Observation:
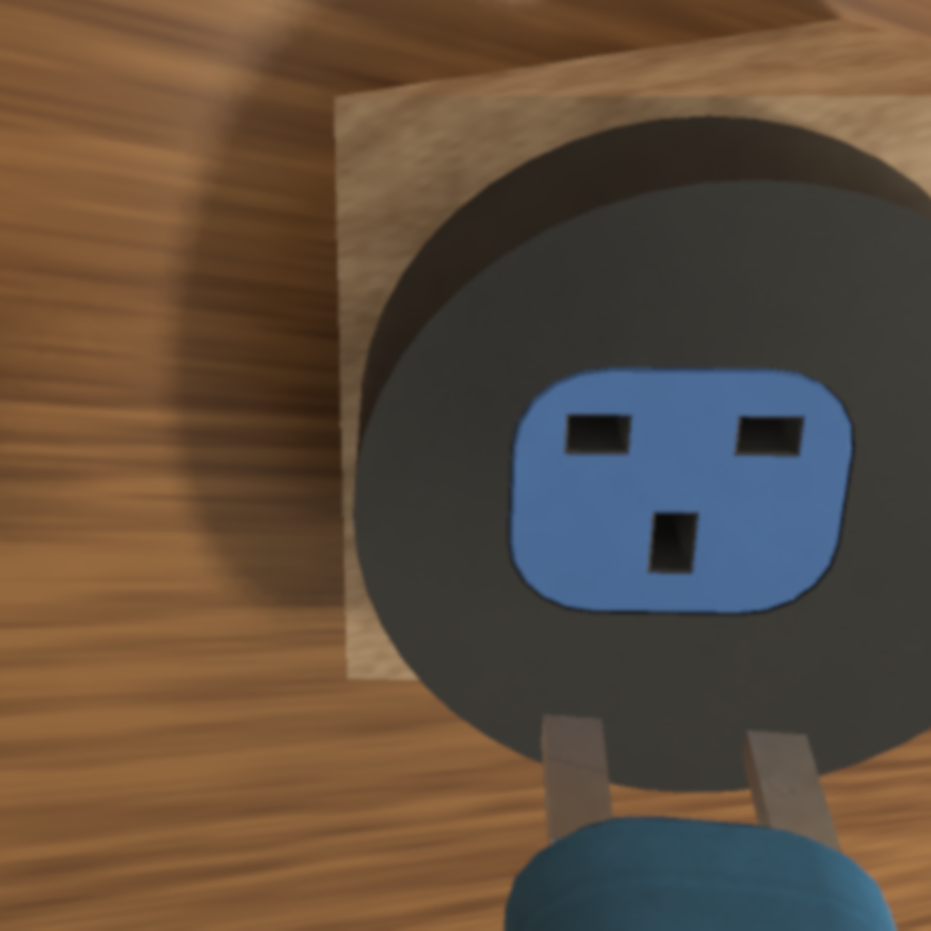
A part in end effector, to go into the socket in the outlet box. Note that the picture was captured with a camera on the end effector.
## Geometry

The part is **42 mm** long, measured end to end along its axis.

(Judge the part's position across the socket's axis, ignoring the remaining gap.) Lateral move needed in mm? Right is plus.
11.6 mm

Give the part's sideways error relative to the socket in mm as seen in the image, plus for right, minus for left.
-11.6 mm

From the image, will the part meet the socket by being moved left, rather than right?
No

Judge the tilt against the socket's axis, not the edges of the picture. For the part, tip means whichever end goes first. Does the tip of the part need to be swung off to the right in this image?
No.

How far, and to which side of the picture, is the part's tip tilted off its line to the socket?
3.4° to the right

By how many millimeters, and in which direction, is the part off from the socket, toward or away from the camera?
15.3 mm away from the camera
